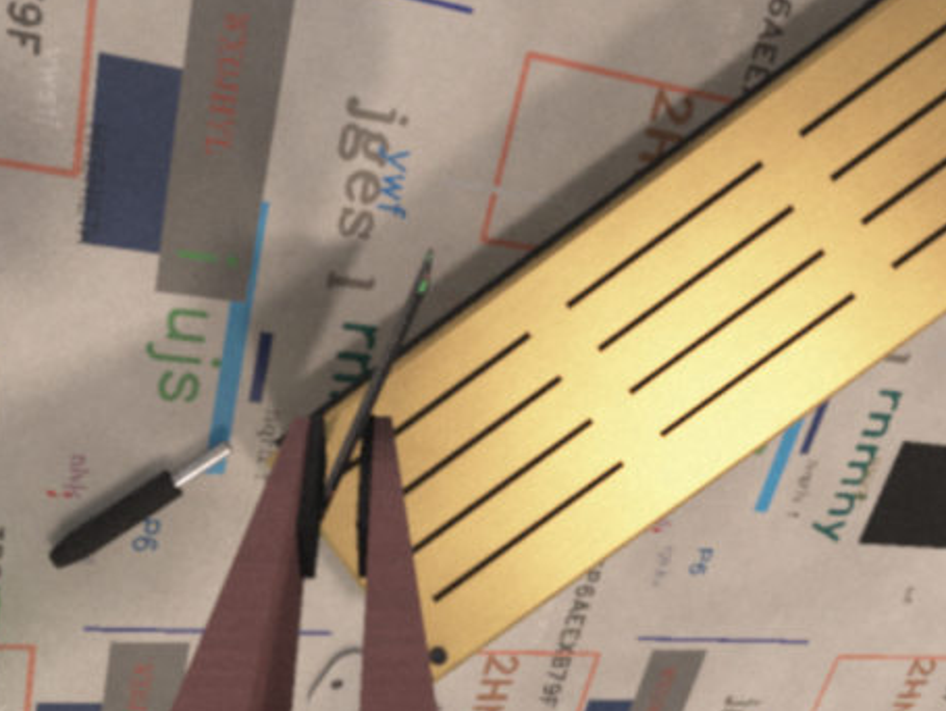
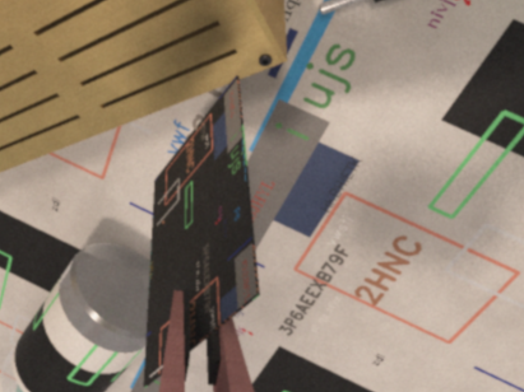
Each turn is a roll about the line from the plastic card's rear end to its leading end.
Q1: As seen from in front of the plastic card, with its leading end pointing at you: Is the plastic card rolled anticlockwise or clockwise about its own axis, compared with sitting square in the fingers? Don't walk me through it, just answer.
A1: anticlockwise
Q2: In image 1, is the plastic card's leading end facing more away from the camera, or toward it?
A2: away
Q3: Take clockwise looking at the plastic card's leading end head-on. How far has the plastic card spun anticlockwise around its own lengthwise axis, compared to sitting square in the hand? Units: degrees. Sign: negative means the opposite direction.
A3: 25
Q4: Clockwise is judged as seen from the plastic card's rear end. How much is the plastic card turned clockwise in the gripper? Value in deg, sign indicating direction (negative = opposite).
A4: 25
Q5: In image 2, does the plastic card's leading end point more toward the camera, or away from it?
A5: away
